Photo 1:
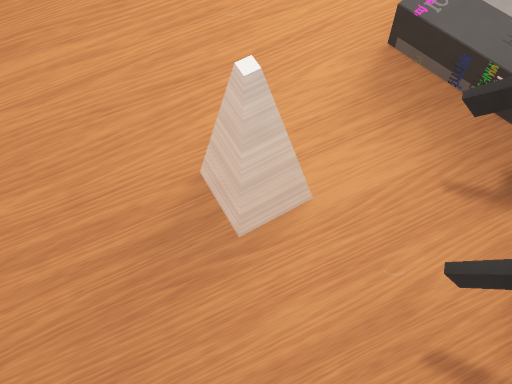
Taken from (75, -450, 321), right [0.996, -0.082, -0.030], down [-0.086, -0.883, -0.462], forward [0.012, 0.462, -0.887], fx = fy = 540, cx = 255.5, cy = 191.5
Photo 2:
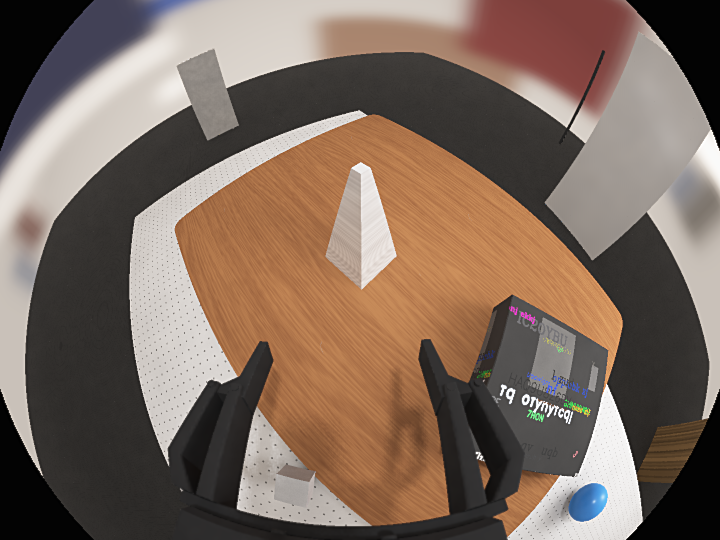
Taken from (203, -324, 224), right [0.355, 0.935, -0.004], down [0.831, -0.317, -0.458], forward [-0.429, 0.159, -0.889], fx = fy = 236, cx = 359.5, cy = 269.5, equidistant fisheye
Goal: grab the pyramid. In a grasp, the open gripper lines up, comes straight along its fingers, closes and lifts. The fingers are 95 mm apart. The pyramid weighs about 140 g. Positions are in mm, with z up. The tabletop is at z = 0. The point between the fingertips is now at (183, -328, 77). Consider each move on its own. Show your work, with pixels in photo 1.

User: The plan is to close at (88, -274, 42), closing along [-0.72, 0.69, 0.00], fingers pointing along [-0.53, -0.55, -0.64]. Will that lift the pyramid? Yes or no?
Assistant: Open fingertips: (208, 107) and (330, 189)
Their height above the table: 42 mm
Way in: clear.
The fingers overlap it by 23 mm from their tips.
Width at the pads: 45 mm
Once gripped, the pads press on it about 25° from head-on.
Weight: about 140 g
Center of mass: (253, 157)
The pads can hold that.
Answer: Yes

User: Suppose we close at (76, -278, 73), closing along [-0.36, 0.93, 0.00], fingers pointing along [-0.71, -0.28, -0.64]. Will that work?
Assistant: Open fingertips: (210, 65) and (284, 192)
Their height above the table: 73 mm
Way in: clear.
The fingers overlap it by 25 mm from their tips.
Width at the pads: 29 mm
Once gripped, the pads press on it about 10° from head-on.
Weight: about 140 g
Center of mass: (253, 157)
The pads can hold that.
Answer: Yes

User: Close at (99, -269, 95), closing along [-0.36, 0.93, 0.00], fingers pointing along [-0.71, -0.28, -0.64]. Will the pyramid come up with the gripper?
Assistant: Open fingertips: (246, 22) and (329, 149)
Their height above the table: 95 mm
Way in: clear.
Between the pads: nothing. They close 8 mm short of it.
Answer: No.

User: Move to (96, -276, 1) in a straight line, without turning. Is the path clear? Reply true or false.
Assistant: Path of the gripper's tip: (461, 182) to (279, 180)
Height above the table: 77 mm to 1 mm
After 117 mm, a finger hits the table at (281, 252).
Answer: false

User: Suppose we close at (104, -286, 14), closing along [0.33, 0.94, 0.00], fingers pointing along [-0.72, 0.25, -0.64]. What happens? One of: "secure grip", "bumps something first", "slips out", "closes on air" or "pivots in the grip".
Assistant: Open fingertips: (276, 250) and (309, 124)
Their height above the table: 14 mm
Way in: clear.
The fingers overlap it by 13 mm from their tips.
They meet a corner or a slope.
That's too steep for friction to hold.
Answer: slips out

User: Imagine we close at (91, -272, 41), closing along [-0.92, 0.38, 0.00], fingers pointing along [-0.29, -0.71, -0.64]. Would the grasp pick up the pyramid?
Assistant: Open fingertips: (198, 125) and (347, 163)
Their height above the table: 41 mm
Way in: clear.
The fingers overlap it by 24 mm from their tips.
They meet a corner or a slope.
That's too steep for friction to hold.
Answer: No
